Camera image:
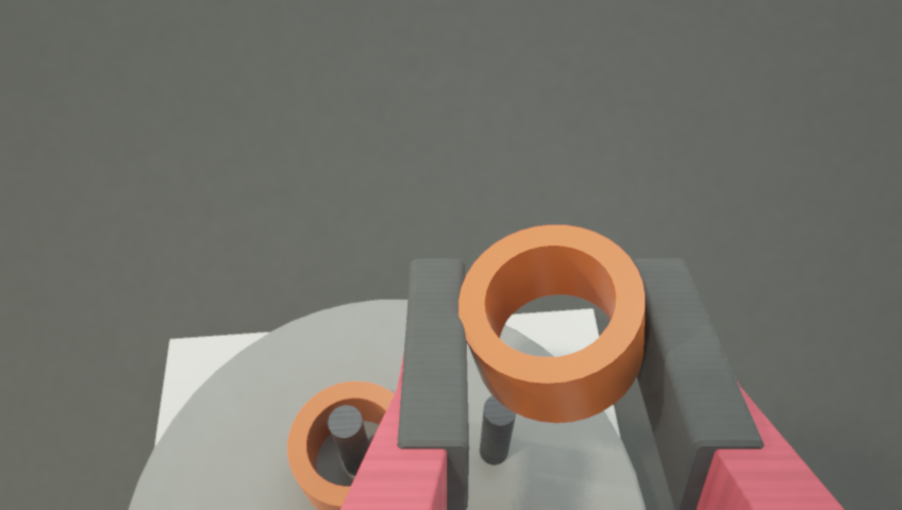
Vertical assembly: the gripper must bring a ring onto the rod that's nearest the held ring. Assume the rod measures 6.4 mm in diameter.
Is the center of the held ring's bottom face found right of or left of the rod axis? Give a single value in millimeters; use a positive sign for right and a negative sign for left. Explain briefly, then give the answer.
Lower end at (557, 344), rod at (500, 409)
Gap along the axis ≈ 30.3 mm
Pushed straight on, it lands at (538, 415)
Its miss has a component of 38.4 px right
Scale that way ≈ 5.31 px/mm
Offset = 38.4 / 5.31 = 7.2 mm
Final answer: 7.2
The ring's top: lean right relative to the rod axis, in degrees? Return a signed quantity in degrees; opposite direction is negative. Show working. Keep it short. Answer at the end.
Lower end at (557, 344)
10 mm back along its center line: (551, 311)
If it were straight, that would be at (566, 313)
The difference has a component of 14.6 px left
At about 7.05 px/mm, that's 14.6 / 7.05 = 2.1 mm
Its top leans asin(2.1 / 10) = 12° that way, so its lower end points right
Final answer: -12
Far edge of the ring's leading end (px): (570, 275)
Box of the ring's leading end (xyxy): [475, 275, 643, 423]
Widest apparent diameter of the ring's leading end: 168 px
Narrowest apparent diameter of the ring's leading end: 148 px
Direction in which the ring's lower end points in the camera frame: [0.20, 0.57, 0.79]
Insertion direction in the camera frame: [0.00, 0.55, 0.84]
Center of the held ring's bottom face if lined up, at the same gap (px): (510, 337)
